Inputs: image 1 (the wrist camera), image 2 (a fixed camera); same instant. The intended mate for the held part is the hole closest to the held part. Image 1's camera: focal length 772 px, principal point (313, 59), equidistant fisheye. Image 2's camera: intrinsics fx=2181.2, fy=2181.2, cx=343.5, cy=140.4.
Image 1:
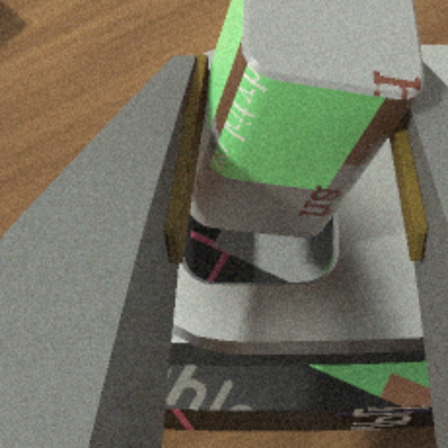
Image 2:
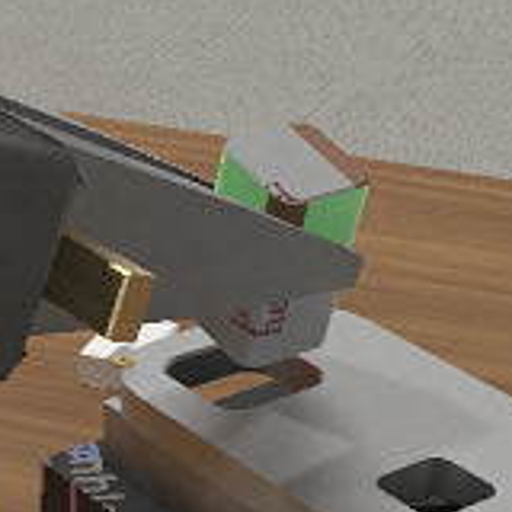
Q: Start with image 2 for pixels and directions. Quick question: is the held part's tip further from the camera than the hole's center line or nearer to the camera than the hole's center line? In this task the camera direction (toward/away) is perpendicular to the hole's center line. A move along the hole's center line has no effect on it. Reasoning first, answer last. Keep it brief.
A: Image 2: leading end at (255, 325), hole at (243, 371)
Image 1: leading end at (257, 171), hole at (259, 211)
Let g be the gap along the axis, d the offset away from image 2's camera, and s the offset to the right in image 2
s ≈ 2.1 mm
In image 2 it looks 9.1 mm out along the axis: 0.89 g + 0.45 d = 9.1
In image 1 it looks 0.4 mm across the axis (right is positive): -0.71 d + 0.7 s = 0.4
Solving: g = 9.5 mm, d = 1.5 mm
Final answer: further
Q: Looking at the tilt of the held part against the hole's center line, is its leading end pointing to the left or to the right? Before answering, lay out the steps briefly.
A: Leading end at (255, 325)
30 mm back along its center line: (286, 204)
If it were straight, that would be at (259, 185)
The difference has a component of 27.3 px to the right
At about 5.19 px/mm, that's 27.3 / 5.19 = 5.3 mm
Its top leans asin(5.3 / 30) = 10° that way, so its leading end points to the left
Final answer: left
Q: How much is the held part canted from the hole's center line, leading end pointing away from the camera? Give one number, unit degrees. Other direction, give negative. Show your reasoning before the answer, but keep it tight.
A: If it were straight, the held part would be seen about 65° from end-on
It's seen about 53° from end-on
Its top leans 65 - 53 = 12° nearer to the camera, so its leading end points further from the camera
Final answer: 12
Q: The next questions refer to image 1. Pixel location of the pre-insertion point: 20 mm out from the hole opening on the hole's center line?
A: (253, 152)
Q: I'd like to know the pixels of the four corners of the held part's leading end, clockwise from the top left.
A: (197, 108), (318, 126), (322, 238), (189, 222)
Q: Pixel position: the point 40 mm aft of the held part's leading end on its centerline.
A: (334, 14)
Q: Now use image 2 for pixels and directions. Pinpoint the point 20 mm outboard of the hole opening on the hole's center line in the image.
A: (246, 280)
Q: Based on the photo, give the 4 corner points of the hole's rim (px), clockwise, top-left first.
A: (154, 364), (254, 333), (332, 378), (231, 412)
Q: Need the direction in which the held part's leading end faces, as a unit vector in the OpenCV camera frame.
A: [-0.22, 0.82, 0.53]
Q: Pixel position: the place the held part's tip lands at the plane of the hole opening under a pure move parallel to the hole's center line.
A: (254, 368)
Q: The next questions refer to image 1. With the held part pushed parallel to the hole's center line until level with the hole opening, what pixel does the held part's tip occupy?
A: (260, 198)
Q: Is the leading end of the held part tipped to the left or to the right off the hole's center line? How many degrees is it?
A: left, 16 deg
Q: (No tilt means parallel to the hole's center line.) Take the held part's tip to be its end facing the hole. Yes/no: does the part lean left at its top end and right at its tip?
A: no
